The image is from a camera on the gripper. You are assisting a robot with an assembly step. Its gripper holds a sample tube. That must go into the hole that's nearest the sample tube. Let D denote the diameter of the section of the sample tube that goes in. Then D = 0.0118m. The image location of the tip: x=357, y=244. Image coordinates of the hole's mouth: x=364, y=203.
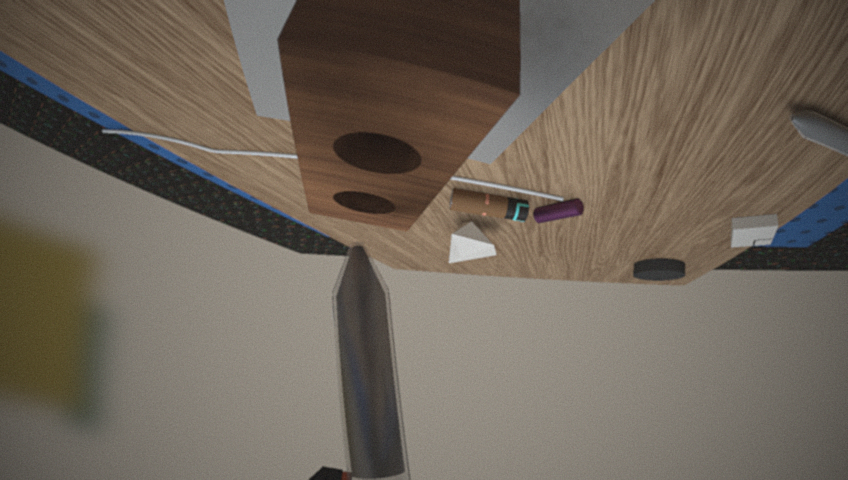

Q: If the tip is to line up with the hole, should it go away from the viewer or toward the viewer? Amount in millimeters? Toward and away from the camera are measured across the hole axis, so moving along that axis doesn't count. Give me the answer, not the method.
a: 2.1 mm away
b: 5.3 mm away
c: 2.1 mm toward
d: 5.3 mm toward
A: c
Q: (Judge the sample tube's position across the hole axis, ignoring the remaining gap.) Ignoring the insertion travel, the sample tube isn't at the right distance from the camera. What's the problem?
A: It's too far from the camera.
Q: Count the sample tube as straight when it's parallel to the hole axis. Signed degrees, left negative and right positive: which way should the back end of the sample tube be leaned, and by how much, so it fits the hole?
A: -12°
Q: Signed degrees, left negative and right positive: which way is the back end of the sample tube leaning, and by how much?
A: +12°
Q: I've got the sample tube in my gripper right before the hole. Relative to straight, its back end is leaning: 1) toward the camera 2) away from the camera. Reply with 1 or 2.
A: 1
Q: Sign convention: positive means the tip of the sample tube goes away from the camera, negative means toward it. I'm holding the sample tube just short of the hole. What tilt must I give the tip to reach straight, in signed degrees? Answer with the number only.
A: -12
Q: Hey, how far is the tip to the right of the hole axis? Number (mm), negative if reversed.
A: 0.2
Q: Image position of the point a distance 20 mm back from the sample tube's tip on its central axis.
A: x=364, y=338
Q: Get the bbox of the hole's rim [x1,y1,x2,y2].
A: [332, 191, 396, 214]
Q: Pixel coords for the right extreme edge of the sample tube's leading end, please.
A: x=364, y=244
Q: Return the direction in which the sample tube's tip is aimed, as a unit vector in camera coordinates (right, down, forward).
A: [-0.12, -0.91, 0.39]
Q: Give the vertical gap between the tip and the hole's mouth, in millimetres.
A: 8.6
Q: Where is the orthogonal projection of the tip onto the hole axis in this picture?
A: x=356, y=242
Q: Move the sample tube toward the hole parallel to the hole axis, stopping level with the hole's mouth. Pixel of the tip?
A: x=364, y=206
